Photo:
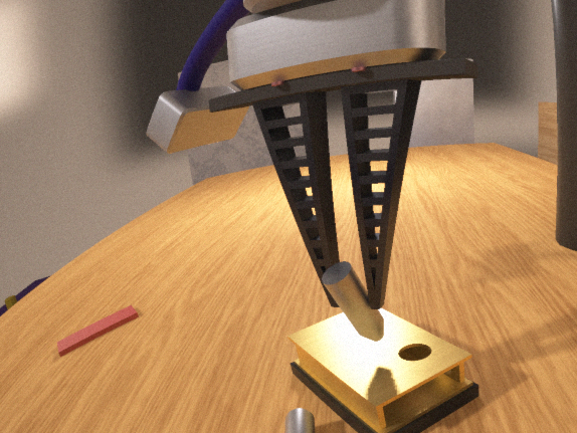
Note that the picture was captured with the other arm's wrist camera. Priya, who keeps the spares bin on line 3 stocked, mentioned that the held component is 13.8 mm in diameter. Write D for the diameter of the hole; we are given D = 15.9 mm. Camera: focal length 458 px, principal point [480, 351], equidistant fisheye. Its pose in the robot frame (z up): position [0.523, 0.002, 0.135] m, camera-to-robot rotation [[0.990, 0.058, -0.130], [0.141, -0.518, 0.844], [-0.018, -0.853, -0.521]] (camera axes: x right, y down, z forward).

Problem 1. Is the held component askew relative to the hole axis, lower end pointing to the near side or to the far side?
far side
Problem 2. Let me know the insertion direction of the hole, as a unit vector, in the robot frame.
[0.00, 0.00, -1.00]
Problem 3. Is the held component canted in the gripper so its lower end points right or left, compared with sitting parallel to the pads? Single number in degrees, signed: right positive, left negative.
10
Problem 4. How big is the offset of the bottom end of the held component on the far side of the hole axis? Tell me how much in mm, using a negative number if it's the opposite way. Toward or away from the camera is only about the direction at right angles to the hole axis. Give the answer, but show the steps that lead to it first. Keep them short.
Lower end at [378, 336], hole at [414, 351]
Gap along the axis ≈ 7.3 mm
Pushed straight in, it lands at [380, 349]
Its miss has a component of 6.7 px to the far side
Scale that way ≈ 1.07 px/mm
Offset = 6.7 / 1.07 = 6.3 mm
=> 6.3
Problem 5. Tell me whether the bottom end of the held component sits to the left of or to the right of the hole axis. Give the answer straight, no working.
left
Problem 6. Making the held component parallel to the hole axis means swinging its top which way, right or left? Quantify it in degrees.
right, 18°
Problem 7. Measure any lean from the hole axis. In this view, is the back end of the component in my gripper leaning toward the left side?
Yes
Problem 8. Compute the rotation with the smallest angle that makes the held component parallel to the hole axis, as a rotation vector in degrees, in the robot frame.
[-21, 12, 0]
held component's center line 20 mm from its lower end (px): [359, 308]
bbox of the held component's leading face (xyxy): [372, 331, 384, 341]
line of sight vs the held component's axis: 49°
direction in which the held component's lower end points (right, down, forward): [0.26, 0.60, 0.76]
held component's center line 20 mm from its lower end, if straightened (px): [372, 297]
